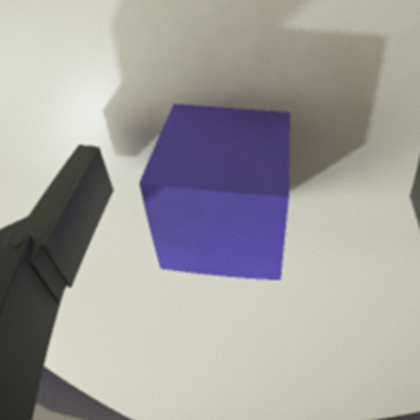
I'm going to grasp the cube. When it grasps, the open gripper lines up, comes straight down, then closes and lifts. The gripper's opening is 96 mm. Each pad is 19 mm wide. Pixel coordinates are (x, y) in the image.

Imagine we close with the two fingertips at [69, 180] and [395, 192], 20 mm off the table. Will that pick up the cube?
Yes
